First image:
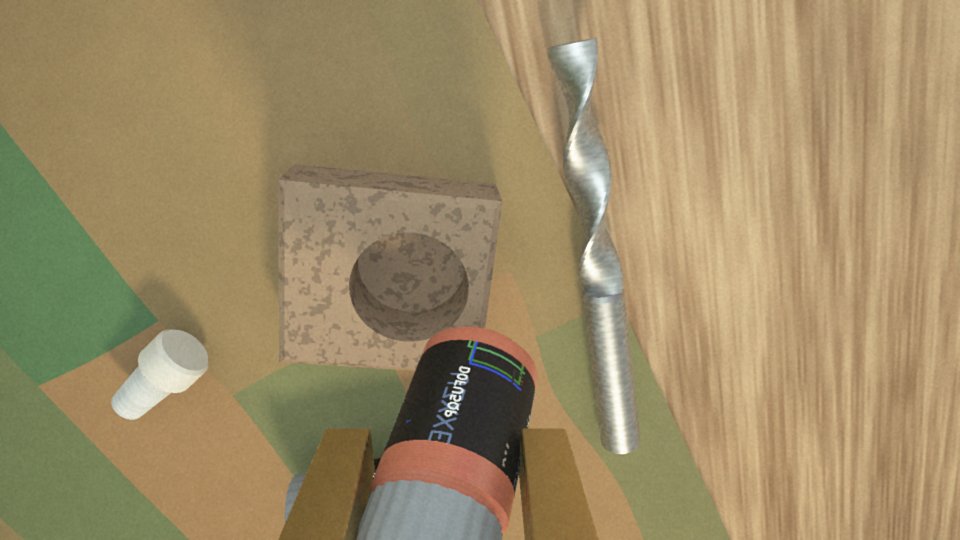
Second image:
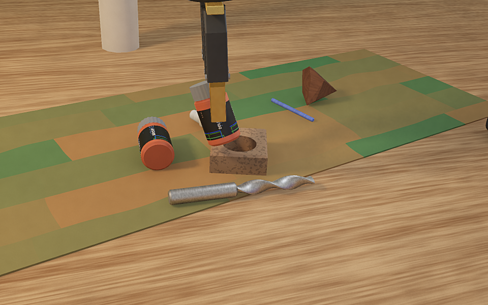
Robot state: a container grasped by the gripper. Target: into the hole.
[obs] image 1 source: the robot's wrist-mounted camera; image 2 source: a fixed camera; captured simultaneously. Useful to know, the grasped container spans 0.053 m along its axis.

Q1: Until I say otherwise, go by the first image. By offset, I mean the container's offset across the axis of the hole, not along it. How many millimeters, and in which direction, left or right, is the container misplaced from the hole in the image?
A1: 17.8 mm, right
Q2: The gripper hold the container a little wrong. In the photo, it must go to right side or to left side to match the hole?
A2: Left side
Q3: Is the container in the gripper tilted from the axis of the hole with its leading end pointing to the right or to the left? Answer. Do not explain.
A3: Right
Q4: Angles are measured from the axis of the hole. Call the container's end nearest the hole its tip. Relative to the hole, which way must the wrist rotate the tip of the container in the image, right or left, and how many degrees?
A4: Left, 17 degrees
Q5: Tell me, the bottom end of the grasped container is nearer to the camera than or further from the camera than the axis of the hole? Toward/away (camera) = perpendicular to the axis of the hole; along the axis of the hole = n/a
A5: Further
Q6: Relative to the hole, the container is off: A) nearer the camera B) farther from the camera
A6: B
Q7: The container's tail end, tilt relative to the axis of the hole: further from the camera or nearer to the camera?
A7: Further
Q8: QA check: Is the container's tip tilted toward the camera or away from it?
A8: The tip is tilted 20° toward the camera.
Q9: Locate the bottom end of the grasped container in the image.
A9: [481, 361]
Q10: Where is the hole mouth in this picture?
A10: [409, 289]
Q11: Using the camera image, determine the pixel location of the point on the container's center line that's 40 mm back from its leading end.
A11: [436, 513]
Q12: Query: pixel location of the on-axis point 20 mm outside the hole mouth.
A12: [405, 324]
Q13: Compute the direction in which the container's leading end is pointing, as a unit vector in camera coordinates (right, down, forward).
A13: [0.23, -0.65, 0.72]
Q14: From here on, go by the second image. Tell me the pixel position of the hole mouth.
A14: [239, 143]
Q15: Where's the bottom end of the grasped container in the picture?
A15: [225, 140]
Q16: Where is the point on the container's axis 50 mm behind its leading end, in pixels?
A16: [205, 85]
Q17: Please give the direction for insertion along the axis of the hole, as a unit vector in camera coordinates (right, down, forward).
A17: [-0.05, 0.87, 0.49]
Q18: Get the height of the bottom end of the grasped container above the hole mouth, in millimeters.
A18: 12.5 mm
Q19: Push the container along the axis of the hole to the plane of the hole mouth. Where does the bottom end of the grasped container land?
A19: [224, 153]
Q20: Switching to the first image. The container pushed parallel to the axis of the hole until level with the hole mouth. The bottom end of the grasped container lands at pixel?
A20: [478, 337]
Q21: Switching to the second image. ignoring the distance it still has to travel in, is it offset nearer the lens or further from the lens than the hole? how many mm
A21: nearer the lens, 19.3 mm
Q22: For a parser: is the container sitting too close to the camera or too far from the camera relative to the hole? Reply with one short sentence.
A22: It is too close to the camera.
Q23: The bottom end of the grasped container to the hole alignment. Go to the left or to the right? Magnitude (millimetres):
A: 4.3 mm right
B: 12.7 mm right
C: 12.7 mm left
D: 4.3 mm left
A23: B
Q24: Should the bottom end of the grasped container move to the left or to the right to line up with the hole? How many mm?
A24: Right, 12.7 mm
